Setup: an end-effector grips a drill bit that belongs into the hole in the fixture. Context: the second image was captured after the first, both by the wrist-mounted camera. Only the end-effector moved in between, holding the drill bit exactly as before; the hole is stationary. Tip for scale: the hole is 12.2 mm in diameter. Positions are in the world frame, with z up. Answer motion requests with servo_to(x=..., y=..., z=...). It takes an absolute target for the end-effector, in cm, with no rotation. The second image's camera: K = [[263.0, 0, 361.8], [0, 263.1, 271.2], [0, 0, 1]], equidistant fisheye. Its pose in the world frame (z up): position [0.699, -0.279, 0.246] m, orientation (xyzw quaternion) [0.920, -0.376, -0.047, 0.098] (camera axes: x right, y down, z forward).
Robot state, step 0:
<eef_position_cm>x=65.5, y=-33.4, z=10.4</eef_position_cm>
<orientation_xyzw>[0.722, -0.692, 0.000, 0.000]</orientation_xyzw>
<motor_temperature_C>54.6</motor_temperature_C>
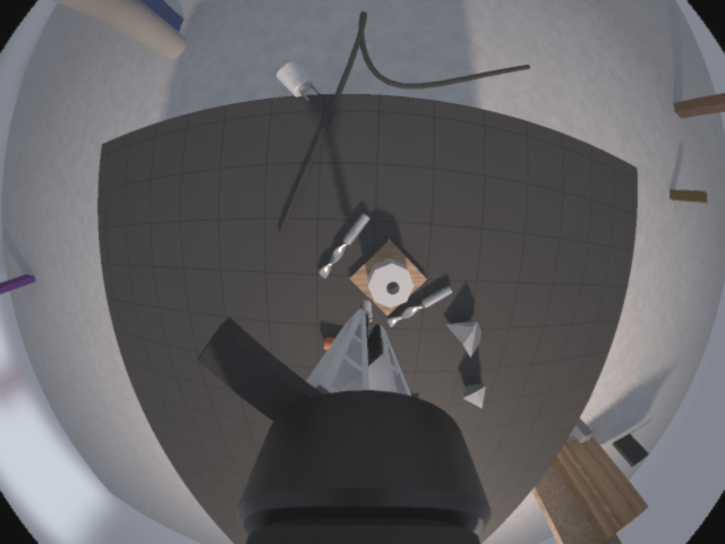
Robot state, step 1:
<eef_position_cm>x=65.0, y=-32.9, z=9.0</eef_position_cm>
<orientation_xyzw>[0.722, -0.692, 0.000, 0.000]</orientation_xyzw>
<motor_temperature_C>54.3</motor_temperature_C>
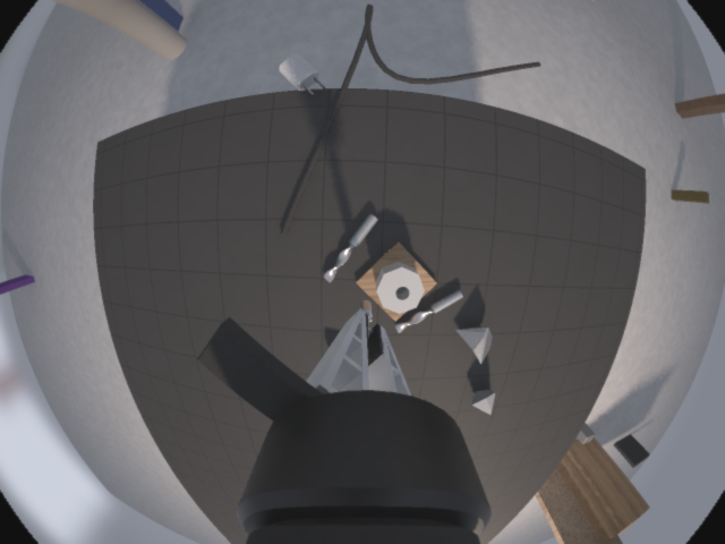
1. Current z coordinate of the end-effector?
9.0
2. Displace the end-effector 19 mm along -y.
servo_to(x=65.0, y=-34.8, z=9.0)
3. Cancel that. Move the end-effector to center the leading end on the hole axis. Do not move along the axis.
servo_to(x=67.9, y=-34.4, z=9.0)
